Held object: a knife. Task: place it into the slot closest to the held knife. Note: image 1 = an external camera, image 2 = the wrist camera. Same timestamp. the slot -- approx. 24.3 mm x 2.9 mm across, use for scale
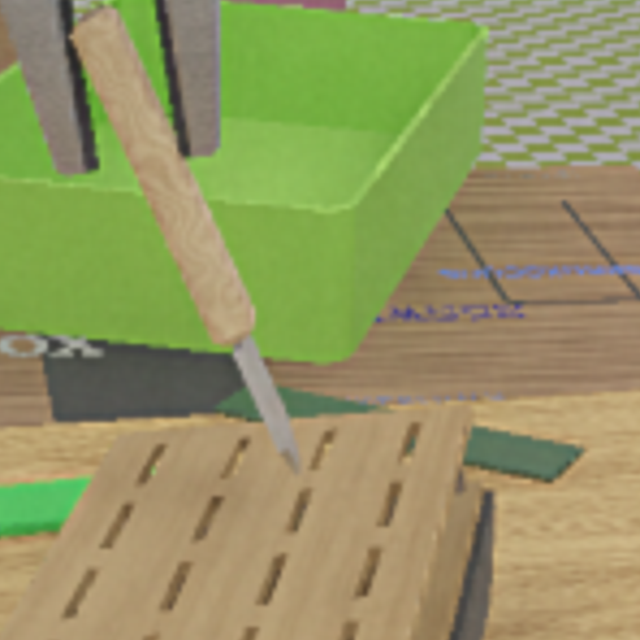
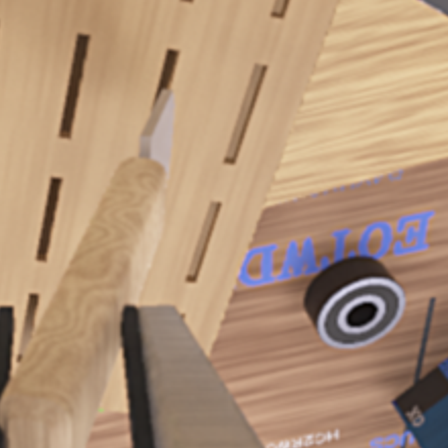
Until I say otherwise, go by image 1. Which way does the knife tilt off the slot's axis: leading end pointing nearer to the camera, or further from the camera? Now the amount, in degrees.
nearer, 3 deg
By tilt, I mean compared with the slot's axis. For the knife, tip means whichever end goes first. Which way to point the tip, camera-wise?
Away from the camera.
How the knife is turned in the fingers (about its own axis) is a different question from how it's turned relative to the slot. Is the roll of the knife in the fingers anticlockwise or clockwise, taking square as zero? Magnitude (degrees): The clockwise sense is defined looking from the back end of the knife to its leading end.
0 deg
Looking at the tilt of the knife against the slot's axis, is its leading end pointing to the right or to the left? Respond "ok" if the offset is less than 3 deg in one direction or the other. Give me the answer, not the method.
right
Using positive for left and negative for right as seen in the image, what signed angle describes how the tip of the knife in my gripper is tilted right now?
-15°
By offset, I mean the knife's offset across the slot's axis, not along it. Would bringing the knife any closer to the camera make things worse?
Yes
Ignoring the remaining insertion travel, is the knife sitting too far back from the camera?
No.
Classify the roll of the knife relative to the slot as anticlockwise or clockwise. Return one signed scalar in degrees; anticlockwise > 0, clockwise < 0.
10
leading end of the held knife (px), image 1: (298, 467)
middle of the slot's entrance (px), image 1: (298, 510)
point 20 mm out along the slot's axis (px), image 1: (284, 420)
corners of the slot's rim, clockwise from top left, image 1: (300, 489), (314, 488), (296, 533), (282, 534)
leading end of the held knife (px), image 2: (170, 129)
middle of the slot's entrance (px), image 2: (160, 102)
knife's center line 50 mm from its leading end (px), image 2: (120, 247)
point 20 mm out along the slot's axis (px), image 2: (168, 144)
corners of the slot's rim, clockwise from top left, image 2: (167, 48), (180, 50), (153, 152), (141, 150)
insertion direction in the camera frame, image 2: [0.00, -0.63, 0.78]
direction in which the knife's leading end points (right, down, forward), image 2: [0.27, -0.57, 0.77]
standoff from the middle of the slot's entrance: 10 mm
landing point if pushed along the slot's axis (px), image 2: (166, 108)
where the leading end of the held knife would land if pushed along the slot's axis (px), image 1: (305, 512)
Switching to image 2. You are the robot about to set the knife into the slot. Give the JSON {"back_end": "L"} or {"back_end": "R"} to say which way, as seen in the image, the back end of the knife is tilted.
{"back_end": "L"}
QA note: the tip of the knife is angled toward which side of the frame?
Right
